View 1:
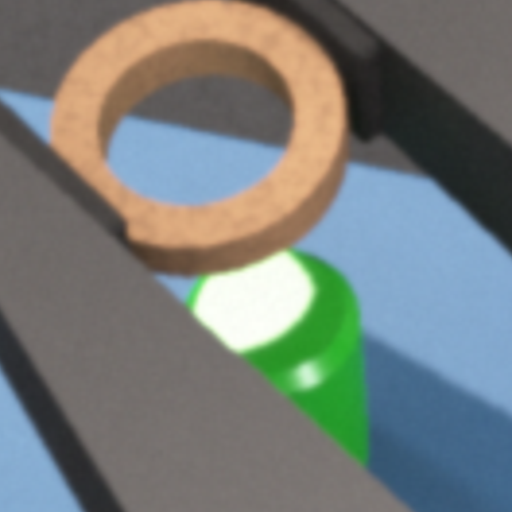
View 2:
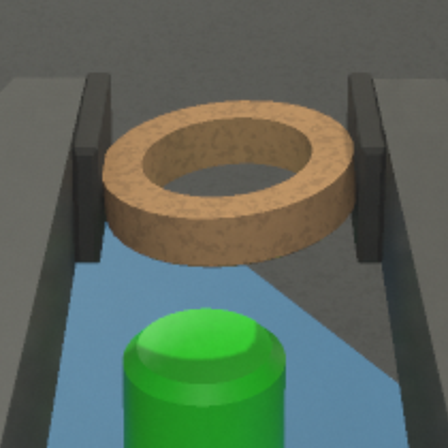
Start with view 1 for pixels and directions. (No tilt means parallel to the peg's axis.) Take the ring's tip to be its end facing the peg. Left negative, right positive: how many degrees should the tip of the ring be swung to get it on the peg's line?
-4°

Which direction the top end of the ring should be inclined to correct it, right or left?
It should be inclined to the right.

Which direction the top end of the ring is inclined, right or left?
It is inclined to the left.

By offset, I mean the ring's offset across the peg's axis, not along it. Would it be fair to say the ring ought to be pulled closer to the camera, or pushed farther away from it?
pulled

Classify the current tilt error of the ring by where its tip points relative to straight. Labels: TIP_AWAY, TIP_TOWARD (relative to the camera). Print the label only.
TIP_AWAY

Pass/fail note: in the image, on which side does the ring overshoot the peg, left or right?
Left
